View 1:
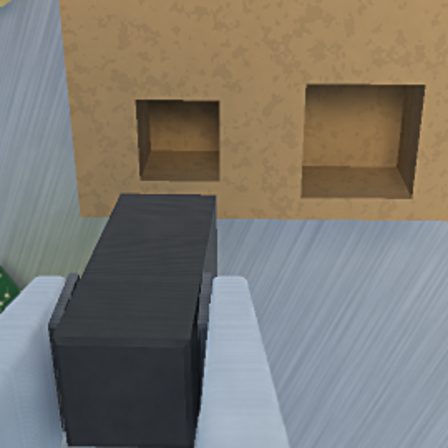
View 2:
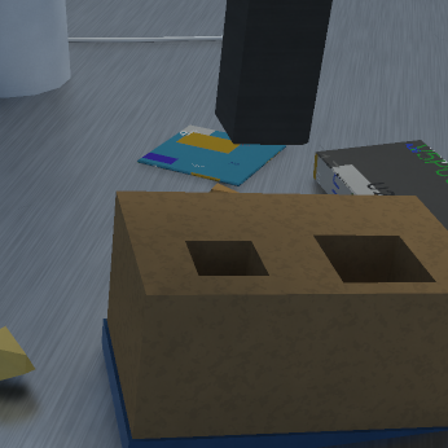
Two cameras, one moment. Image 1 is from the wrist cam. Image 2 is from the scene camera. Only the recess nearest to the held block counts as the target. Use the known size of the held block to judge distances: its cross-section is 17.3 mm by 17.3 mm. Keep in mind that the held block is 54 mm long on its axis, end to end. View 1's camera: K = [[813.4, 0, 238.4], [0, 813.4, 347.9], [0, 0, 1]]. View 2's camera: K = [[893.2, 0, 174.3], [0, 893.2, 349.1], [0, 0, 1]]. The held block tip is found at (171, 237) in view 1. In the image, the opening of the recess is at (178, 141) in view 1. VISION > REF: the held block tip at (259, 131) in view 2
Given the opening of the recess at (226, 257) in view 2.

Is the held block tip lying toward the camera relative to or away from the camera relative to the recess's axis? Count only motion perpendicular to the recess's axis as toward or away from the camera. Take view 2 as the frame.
toward
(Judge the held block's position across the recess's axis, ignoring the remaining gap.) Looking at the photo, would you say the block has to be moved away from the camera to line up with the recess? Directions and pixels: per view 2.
Yes
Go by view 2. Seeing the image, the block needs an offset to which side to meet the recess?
The left
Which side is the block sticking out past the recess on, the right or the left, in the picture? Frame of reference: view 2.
right
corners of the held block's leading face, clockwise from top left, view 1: (126, 196), (212, 197), (213, 276), (131, 274)
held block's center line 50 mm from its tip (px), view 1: (129, 383)
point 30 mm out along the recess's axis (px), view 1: (166, 187)
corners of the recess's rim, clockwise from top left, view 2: (184, 240), (251, 240), (269, 275), (198, 275)
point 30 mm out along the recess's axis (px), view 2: (243, 146)
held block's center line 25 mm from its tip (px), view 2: (275, 17)
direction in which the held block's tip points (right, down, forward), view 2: [-0.08, 0.82, 0.57]
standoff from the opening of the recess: 0.0366 m
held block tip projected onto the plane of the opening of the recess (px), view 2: (237, 271)
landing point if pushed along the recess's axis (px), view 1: (185, 173)
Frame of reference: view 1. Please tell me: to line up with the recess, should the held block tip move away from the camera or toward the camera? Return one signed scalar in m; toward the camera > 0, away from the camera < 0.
0.0066
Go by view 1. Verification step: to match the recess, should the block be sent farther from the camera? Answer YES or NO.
NO
